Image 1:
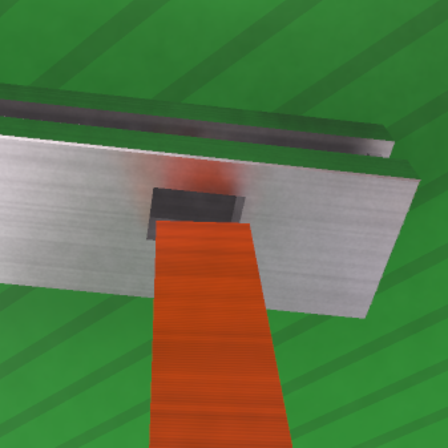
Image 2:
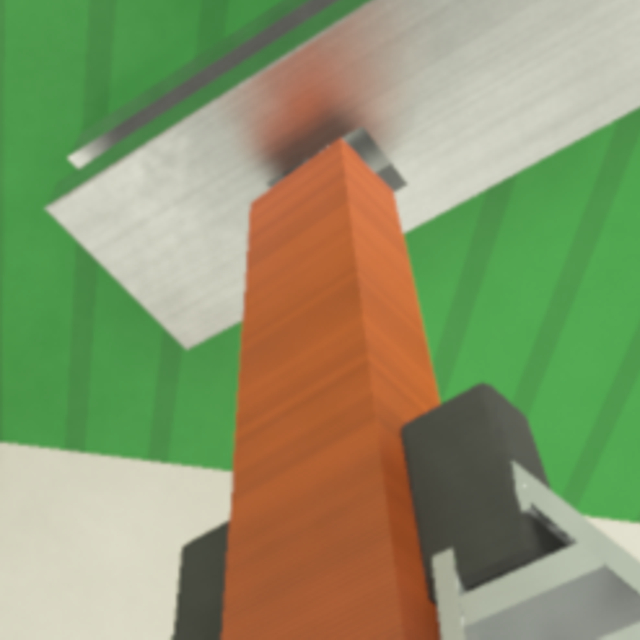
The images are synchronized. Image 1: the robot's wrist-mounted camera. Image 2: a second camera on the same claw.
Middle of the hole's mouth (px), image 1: x=194, y=218
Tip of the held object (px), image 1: x=201, y=247
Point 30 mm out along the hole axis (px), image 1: x=202, y=333
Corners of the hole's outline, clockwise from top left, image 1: x=153, y=187, x=245, y=196, x=233, y=248, x=146, y=239
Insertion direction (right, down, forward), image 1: [0.02, -0.48, 0.88]
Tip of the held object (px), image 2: x=321, y=198
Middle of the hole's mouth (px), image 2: x=337, y=183
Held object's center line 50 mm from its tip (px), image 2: x=345, y=521
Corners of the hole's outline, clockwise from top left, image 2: x=265, y=183, x=362, y=125, x=408, y=184, x=313, y=237
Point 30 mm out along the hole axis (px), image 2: x=351, y=326
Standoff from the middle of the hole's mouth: 5.6 mm
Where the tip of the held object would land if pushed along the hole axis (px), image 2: x=320, y=176
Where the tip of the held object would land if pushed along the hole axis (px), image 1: x=199, y=229
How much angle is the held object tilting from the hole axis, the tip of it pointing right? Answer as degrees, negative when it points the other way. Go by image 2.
0
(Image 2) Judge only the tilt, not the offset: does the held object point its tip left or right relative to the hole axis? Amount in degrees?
0°
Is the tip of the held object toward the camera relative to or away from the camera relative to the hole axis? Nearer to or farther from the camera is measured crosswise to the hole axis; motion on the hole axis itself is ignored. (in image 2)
Toward
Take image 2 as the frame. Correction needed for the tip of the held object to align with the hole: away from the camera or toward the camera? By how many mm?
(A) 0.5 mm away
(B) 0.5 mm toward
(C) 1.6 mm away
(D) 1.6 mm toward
C
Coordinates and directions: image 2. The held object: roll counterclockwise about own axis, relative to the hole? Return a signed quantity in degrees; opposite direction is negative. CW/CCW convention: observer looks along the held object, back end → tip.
5
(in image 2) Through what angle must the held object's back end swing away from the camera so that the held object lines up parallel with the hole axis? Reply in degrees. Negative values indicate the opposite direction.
0
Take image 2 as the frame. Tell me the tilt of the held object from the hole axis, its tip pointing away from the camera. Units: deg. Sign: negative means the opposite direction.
0
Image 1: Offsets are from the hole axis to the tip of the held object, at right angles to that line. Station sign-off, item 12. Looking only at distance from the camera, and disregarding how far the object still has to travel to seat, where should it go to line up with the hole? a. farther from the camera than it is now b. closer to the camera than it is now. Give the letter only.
b
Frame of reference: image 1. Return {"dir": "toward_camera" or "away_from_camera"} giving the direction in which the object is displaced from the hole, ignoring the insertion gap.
{"dir": "away_from_camera"}
